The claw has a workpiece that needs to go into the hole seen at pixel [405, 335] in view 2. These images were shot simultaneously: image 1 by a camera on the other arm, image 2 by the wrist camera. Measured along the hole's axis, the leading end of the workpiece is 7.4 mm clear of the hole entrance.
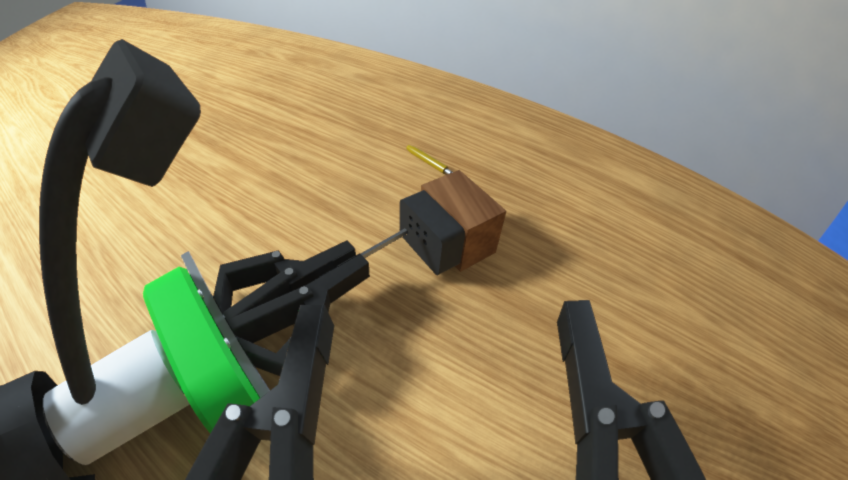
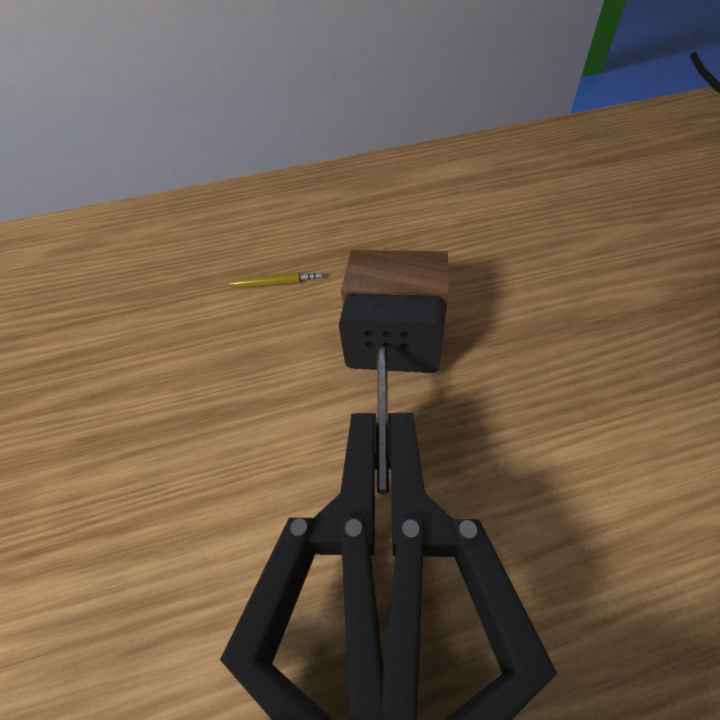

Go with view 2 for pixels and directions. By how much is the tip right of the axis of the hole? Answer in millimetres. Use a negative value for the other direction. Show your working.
Tip at [382, 349], hole at [405, 335]
Gap along the axis ≈ 7.4 mm
Pushed straight in, it lands at [383, 336]
Its miss has a component of 21.0 px left
Scale that way ≈ 2.4 px/mm
Offset = 21.0 / 2.4 = 8.8 mm
Final answer: -8.8
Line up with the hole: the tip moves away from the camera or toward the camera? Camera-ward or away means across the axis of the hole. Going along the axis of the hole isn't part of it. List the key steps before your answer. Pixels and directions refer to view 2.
View 2: tip at [382, 349], hole at [405, 335]
View 1: tip at [406, 231], hole at [425, 233]
Let g be the gap along the axis, d the offset away from view 2's camera, and s the offset to the right in view 2
s ≈ -8.8 mm
In view 2 it looks 6.6 mm out along the axis: 0.72 g + 0.69 d + 0.03 s = 6.6
In view 1 it looks -6.3 mm across the axis (down is positive): 0.54 d + 0.84 s = -6.3
Solving: g = 7.6 mm, d = 2.0 mm
Final answer: toward
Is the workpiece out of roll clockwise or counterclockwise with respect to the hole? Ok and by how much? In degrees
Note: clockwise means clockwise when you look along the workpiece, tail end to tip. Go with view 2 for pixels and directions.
Can't tell exactly from this view: probably between 9° clockwise and 26° counterclockwise. A closer look or another angle would help.
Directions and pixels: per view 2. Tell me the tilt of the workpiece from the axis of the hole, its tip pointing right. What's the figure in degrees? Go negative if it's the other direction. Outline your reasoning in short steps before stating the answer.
Tip at [382, 349]
50 mm back along its center line: [382, 464]
If it were straight, that would be at [367, 463]
The difference has a component of 15.5 px right
At about 3.07 px/mm, that's 15.5 / 3.07 = 5.0 mm
Its tail end leans asin(5.0 / 50) = 6° that way, so its tip points left
Final answer: -6
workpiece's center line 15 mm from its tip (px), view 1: [386, 242]
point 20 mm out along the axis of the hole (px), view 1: [396, 247]
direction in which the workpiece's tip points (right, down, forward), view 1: [0.76, -0.45, 0.47]
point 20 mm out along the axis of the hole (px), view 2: [402, 373]
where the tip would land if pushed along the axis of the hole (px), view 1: [416, 226]
